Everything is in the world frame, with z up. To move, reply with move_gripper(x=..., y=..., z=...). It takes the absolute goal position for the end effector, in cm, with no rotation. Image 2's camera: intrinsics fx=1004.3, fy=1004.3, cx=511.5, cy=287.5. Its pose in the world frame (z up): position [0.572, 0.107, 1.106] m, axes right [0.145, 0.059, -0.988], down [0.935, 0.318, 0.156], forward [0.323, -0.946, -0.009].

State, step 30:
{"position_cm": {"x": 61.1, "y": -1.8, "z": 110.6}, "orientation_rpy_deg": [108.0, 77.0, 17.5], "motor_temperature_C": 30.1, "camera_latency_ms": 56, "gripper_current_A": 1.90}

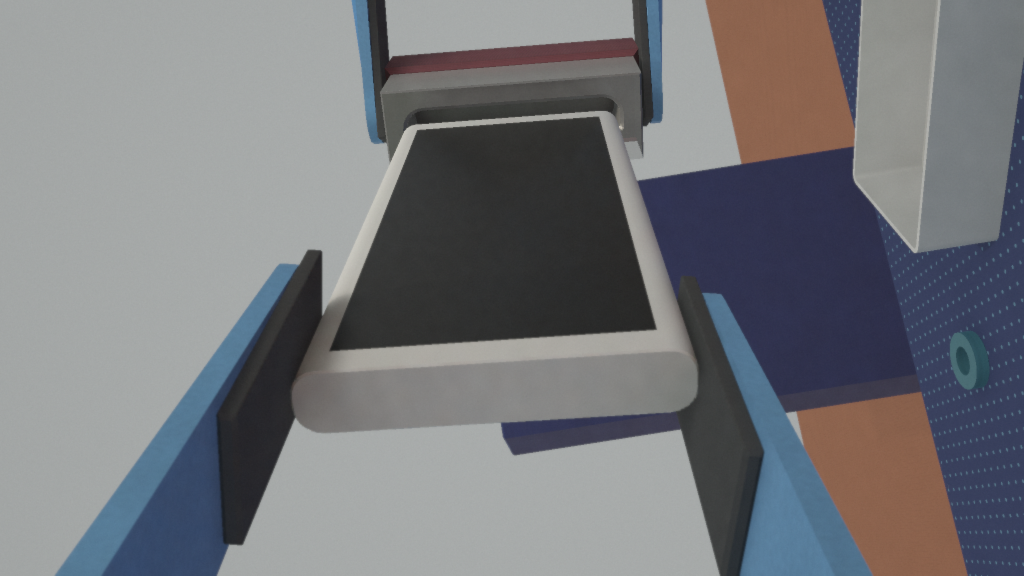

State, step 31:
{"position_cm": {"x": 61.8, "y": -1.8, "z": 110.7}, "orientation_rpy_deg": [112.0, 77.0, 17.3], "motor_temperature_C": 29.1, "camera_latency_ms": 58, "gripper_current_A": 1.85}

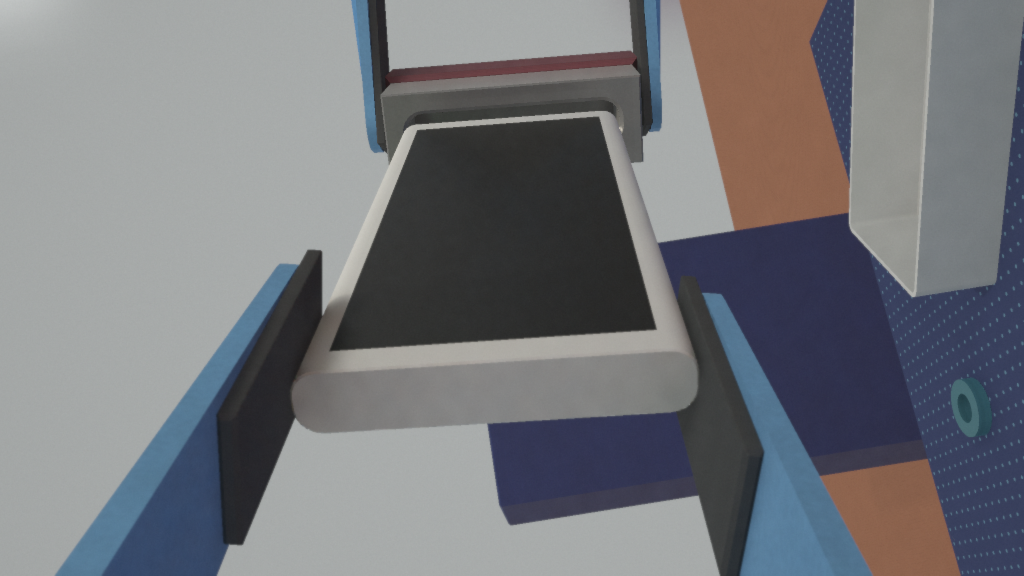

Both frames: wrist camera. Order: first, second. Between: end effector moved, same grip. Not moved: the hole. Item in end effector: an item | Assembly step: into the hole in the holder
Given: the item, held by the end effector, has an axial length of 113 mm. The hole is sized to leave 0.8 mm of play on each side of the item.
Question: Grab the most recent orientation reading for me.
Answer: [112.0, 77.0, 17.3]
